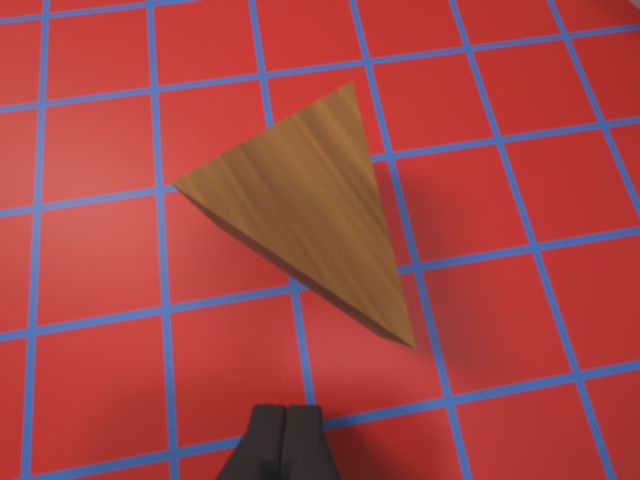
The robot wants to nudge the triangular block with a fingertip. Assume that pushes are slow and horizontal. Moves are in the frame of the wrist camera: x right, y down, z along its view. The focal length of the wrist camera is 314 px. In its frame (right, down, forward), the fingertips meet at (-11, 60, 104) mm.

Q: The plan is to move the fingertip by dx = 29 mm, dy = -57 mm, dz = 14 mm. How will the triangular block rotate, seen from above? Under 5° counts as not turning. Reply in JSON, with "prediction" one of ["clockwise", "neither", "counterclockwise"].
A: {"prediction": "counterclockwise"}

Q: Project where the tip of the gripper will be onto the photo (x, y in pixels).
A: (369, 247)

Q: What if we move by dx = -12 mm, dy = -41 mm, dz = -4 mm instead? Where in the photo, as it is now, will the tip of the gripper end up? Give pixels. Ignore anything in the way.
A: (248, 299)

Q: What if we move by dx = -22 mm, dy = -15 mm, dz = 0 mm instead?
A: (221, 374)

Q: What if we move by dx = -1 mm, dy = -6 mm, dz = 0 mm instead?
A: (285, 401)
